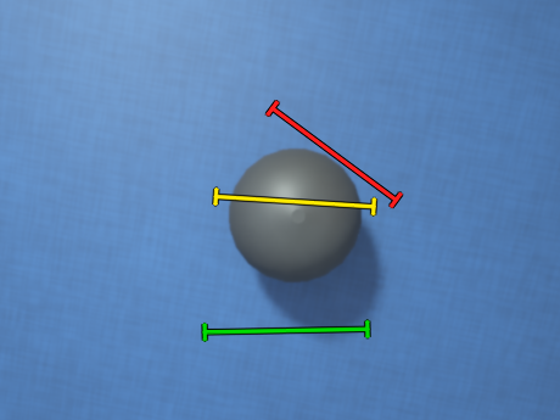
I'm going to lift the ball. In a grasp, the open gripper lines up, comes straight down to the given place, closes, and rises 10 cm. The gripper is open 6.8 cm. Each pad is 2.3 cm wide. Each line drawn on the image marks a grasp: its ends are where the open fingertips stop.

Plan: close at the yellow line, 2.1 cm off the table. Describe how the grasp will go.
It's held firmly, and lifts cleanly.
